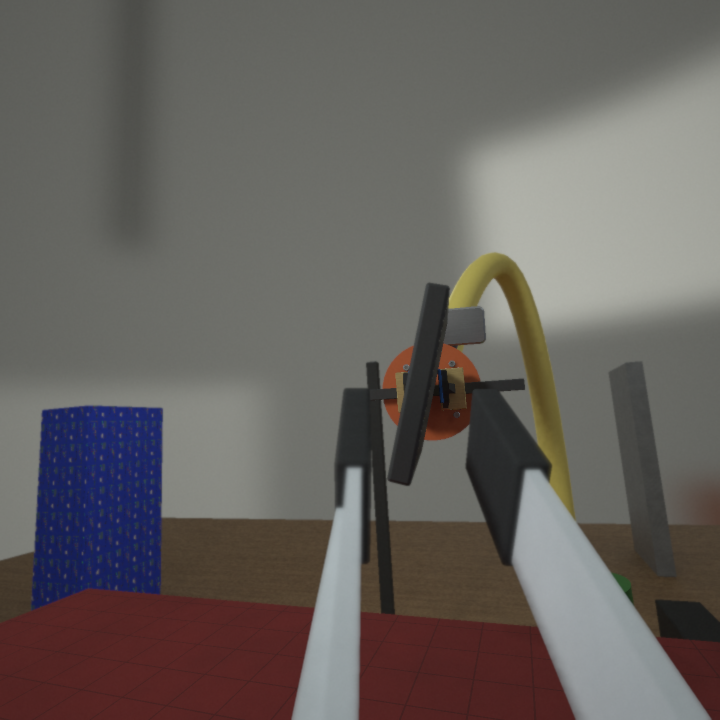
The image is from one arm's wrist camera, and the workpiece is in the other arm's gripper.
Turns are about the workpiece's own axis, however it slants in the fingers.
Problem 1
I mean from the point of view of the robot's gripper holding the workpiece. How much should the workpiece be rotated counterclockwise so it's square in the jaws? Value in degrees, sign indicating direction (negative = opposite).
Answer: -16

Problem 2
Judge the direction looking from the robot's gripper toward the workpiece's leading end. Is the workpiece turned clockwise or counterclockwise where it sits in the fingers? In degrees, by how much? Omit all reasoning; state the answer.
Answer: counterclockwise, 16°

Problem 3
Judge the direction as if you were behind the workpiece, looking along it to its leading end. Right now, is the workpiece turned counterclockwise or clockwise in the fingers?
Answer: counterclockwise

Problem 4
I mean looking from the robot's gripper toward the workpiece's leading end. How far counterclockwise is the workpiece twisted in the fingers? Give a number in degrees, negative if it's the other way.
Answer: 16
